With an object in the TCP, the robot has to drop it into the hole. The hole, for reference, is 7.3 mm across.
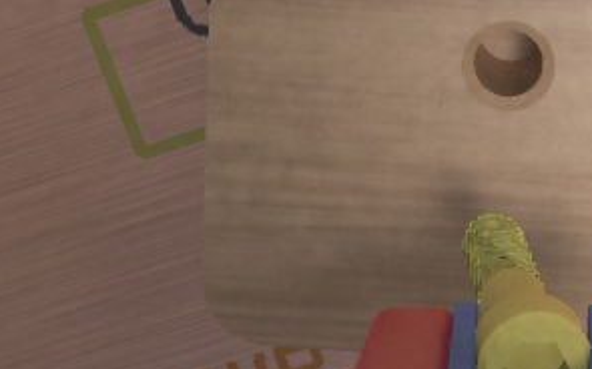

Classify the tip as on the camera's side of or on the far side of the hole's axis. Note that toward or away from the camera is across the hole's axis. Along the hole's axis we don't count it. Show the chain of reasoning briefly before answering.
Tip at (492, 242), hole at (508, 66)
Gap along the axis ≈ 20.4 mm
Pushed straight in, it lands at (498, 176)
Its miss has a component of 110.9 px away from the camera
Scale that way ≈ 9.08 px/mm
Offset = 110.9 / 9.08 = 12.2 mm
So: far side
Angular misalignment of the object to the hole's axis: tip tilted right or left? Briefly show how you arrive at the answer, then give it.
Tip at (492, 242)
20 mm back along its center line: (520, 323)
If it were straight, that would be at (485, 323)
The difference has a component of 35.0 px right
At about 11.95 px/mm, that's 35.0 / 11.95 = 2.9 mm
Its tail end leans asin(2.9 / 20) = 8° that way, so its tip points left
So: left
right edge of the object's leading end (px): (522, 243)
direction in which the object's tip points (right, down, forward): [-0.14, -0.23, 0.96]
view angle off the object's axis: 21°
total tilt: 8°
